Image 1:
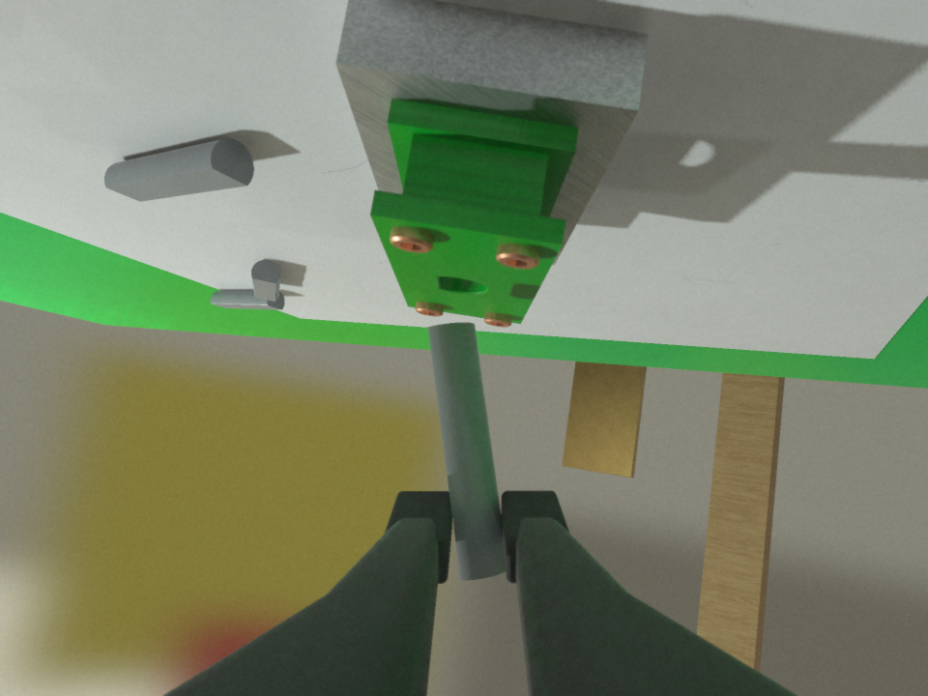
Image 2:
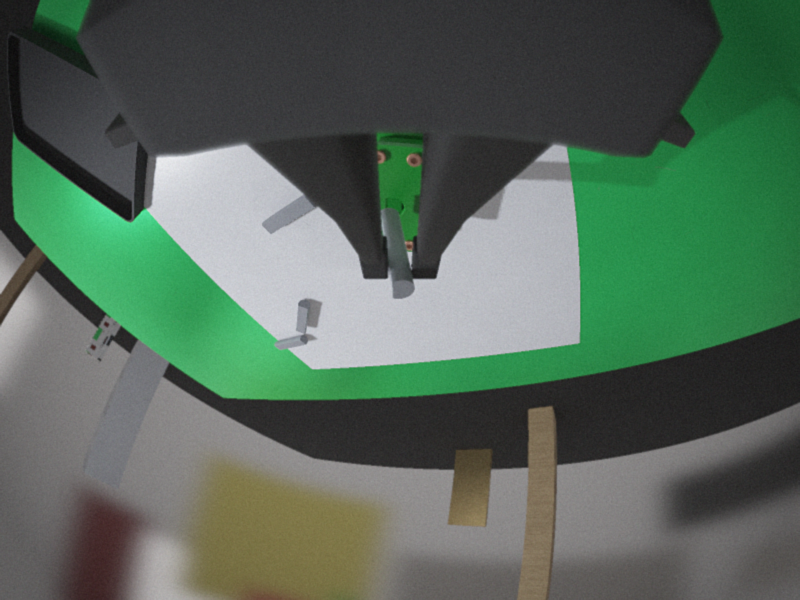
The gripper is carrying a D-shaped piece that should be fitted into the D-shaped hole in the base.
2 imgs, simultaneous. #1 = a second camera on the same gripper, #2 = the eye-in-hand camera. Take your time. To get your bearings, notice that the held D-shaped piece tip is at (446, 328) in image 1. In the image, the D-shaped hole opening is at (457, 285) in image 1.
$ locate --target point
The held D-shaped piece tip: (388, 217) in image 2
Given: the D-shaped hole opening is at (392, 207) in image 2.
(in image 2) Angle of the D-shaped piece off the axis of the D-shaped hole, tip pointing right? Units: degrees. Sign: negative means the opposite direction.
-16.2
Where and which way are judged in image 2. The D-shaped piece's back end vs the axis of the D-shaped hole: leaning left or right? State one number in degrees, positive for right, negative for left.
16.2
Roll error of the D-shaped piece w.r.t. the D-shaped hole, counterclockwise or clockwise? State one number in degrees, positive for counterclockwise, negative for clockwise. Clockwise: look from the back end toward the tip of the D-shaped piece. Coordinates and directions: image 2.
2.1
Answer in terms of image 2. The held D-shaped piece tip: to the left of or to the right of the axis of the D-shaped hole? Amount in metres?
0.0007 m left
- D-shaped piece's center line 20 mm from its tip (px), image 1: (460, 435)
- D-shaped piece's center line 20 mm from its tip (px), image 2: (393, 245)
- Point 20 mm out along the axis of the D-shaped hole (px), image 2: (384, 233)
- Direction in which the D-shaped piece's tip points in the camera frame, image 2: [-0.13, -0.78, 0.61]
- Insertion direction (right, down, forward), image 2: [0.16, -0.77, 0.62]
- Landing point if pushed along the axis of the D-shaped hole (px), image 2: (391, 207)
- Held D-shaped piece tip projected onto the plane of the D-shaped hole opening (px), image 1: (453, 285)
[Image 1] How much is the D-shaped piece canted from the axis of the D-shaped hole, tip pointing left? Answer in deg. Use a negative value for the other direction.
16.5
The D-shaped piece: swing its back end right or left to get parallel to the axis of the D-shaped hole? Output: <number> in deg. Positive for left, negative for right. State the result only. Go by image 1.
16.5
